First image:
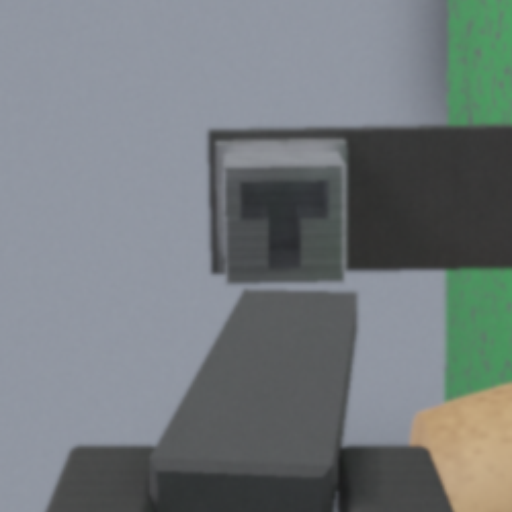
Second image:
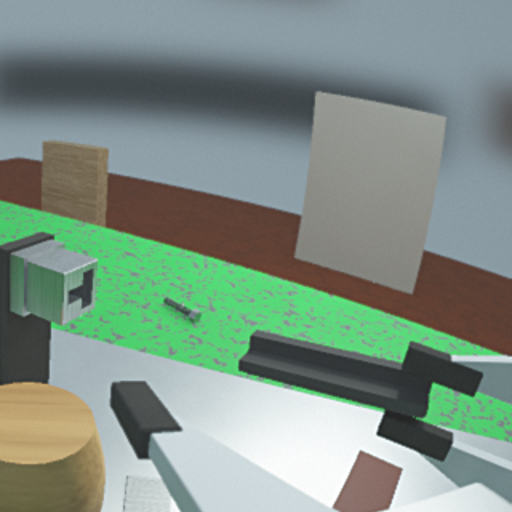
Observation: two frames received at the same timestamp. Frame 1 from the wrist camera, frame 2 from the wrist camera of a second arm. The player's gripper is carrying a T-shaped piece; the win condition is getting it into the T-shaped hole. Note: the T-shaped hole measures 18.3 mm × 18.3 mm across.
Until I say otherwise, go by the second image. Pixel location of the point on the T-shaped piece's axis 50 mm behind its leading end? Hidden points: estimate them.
[372, 388]

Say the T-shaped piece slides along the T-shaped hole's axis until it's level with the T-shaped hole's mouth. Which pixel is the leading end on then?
[76, 294]

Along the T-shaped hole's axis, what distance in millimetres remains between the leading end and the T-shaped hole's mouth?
80.9 mm

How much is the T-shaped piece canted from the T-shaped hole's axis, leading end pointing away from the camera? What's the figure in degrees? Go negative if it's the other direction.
3

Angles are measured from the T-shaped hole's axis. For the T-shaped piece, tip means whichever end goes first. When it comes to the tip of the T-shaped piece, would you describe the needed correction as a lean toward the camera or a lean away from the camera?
Toward

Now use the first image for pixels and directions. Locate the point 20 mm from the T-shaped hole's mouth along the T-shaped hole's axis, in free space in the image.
[287, 243]

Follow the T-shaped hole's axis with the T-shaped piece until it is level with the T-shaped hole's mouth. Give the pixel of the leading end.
[285, 240]

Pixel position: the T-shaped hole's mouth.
[284, 225]

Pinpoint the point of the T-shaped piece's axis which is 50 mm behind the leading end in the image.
[264, 467]

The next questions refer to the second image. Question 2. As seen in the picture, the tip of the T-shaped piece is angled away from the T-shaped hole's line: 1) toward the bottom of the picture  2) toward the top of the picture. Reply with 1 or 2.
1

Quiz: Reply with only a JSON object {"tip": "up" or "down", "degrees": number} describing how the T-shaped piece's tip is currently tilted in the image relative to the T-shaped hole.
{"tip": "down", "degrees": 6}

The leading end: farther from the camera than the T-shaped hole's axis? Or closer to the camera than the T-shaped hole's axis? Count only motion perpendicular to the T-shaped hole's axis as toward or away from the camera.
Closer

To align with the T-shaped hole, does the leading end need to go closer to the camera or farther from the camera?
Farther

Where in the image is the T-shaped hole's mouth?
[80, 292]

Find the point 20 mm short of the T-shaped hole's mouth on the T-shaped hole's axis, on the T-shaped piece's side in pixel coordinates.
[117, 305]

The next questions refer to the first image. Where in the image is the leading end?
[300, 344]

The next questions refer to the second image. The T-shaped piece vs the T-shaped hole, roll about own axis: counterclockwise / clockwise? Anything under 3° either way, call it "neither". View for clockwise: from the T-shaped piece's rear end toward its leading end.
neither

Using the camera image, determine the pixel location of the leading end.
[245, 356]
